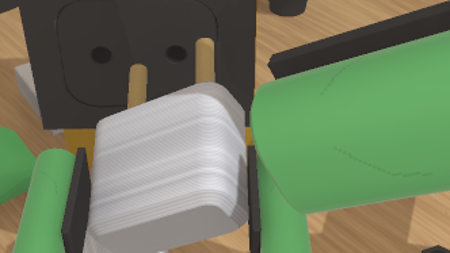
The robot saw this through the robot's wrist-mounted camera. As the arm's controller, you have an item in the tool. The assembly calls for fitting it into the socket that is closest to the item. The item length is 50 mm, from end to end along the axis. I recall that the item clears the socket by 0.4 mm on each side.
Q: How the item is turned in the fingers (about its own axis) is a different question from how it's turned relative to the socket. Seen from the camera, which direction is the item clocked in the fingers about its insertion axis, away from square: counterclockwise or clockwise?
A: counterclockwise

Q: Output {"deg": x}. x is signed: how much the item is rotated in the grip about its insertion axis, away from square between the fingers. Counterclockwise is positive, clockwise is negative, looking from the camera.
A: {"deg": 28.2}

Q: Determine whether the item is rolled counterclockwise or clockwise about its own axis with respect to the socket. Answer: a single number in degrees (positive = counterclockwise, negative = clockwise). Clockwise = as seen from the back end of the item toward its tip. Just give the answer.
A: 28.3

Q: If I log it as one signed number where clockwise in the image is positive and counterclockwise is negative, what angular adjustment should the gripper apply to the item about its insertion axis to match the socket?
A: 28.3°

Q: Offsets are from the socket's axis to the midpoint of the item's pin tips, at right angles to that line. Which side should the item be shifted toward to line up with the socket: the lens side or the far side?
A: the far side

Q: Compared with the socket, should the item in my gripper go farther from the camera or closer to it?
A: It should go farther from the camera.

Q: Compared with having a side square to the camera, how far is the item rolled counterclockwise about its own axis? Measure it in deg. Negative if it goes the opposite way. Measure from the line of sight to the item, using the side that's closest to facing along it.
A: 32.5

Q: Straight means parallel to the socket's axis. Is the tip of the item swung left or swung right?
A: It's swung left.

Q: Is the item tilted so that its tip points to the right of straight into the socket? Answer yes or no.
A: no

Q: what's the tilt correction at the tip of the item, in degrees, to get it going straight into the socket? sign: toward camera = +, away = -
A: -14.6°

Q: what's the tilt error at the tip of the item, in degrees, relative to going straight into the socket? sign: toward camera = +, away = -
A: +14.6°

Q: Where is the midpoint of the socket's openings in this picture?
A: [138, 55]

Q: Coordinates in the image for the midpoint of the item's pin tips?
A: [171, 55]

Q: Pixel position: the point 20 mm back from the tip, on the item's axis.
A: [169, 120]

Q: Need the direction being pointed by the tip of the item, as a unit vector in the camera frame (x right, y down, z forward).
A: [0.00, -0.83, 0.56]

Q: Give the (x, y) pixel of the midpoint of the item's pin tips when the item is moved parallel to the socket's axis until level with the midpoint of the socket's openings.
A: [172, 43]

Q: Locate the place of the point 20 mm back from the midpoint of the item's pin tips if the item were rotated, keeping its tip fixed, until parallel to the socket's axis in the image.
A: [167, 104]
